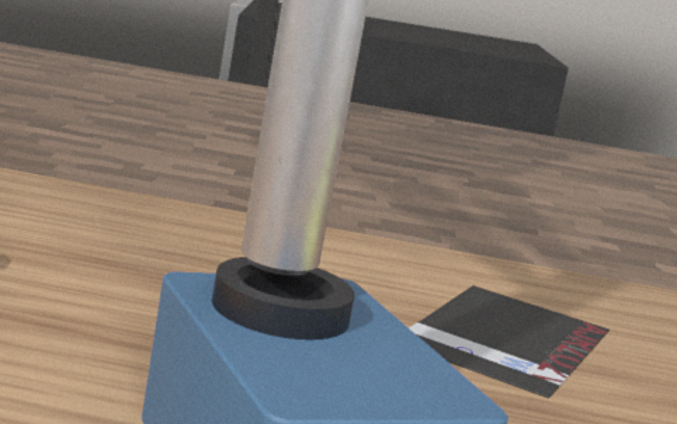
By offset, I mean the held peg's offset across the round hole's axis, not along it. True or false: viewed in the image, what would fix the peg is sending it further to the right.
True

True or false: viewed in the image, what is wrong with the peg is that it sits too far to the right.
False

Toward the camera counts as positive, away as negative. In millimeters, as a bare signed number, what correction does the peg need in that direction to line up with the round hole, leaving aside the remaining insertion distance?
5.6

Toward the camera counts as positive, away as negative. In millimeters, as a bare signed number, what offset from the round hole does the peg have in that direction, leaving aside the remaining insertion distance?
-5.6
